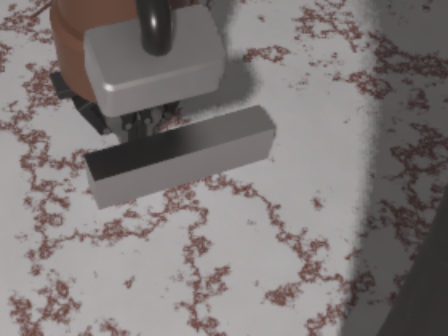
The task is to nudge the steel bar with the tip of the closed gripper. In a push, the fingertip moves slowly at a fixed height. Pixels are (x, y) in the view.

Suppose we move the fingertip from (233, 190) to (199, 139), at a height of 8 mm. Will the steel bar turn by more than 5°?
Yes.
